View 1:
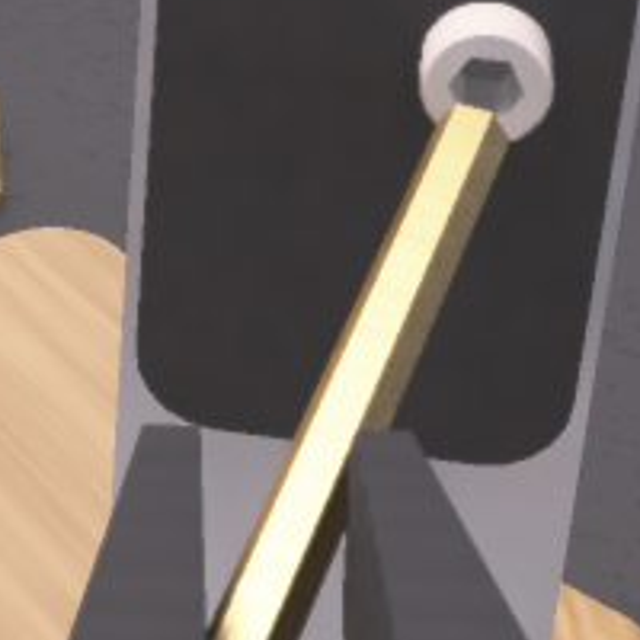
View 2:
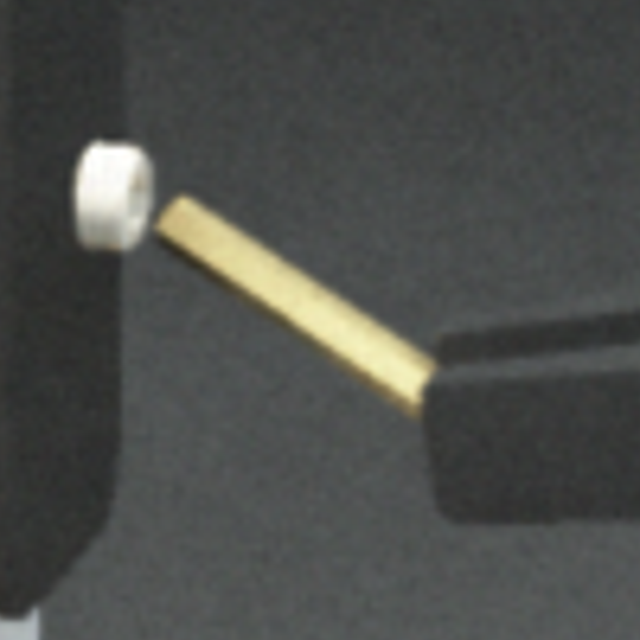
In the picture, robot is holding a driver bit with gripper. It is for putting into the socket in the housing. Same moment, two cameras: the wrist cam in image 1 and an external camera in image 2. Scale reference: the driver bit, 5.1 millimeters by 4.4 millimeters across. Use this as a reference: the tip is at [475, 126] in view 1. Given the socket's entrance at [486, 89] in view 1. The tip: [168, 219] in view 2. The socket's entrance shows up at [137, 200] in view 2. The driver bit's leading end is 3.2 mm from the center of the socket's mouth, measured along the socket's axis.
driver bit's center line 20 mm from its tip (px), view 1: [374, 357]
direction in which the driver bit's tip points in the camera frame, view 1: [0.40, -0.64, 0.66]
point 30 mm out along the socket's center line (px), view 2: [458, 233]
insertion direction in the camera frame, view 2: [-0.96, -0.10, 0.25]
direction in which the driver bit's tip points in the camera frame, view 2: [-0.78, -0.51, 0.36]
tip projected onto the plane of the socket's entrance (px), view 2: [135, 215]
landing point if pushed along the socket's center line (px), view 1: [476, 104]
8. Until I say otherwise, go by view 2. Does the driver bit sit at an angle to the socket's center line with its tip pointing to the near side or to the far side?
far side
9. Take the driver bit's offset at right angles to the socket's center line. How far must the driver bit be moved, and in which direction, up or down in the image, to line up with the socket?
1.4 mm up
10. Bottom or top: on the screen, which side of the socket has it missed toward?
bottom
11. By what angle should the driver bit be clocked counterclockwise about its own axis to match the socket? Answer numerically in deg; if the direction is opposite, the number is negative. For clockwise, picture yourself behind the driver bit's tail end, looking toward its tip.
-2
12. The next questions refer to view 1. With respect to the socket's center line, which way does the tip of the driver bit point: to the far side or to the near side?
near side
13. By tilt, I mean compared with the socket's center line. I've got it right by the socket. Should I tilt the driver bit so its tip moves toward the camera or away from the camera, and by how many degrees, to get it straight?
Tip away from the camera, 21°
